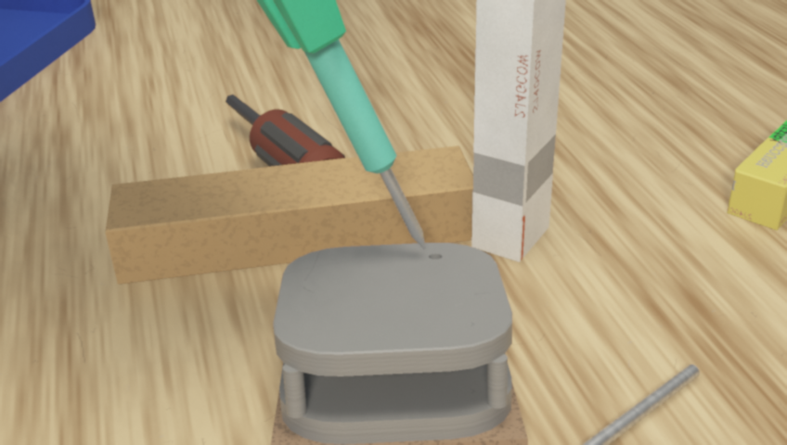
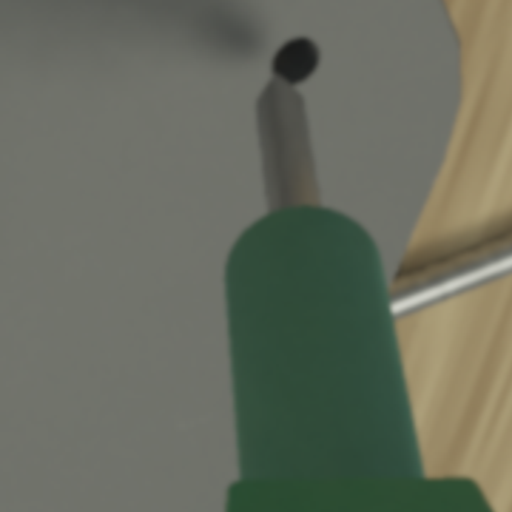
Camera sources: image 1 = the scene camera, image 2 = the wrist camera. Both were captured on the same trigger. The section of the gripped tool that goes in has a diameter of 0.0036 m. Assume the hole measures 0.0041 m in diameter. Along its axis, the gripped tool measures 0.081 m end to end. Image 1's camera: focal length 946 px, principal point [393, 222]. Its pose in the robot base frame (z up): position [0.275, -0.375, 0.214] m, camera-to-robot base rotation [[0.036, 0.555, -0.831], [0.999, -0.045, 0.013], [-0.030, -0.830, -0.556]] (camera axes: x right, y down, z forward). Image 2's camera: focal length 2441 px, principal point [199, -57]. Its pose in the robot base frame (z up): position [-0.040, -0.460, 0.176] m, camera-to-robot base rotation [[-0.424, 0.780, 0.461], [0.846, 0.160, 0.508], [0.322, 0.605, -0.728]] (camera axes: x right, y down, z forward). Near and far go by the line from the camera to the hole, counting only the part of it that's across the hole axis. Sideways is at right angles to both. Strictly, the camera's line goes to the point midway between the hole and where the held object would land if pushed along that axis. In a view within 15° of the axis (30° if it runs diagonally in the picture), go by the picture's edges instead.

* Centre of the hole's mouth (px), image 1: [435, 256]
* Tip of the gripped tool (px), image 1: [424, 248]
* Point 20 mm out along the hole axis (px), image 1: [433, 192]
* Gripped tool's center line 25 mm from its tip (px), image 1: [388, 177]
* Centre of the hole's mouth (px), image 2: [295, 61]
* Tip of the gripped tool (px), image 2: [275, 76]
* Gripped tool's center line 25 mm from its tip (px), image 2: [298, 237]
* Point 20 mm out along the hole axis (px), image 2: [423, 197]
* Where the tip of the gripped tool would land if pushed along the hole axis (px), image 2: [260, 58]
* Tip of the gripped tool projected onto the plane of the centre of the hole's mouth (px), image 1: [424, 257]
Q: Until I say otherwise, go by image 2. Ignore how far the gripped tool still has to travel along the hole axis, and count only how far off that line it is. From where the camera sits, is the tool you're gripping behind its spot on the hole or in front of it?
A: In front
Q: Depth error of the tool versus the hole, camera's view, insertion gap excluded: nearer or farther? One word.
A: nearer
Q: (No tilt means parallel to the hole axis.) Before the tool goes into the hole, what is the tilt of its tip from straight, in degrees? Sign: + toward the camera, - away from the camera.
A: -19°
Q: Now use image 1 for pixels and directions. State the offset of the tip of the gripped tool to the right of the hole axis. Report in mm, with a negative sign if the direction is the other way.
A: -3
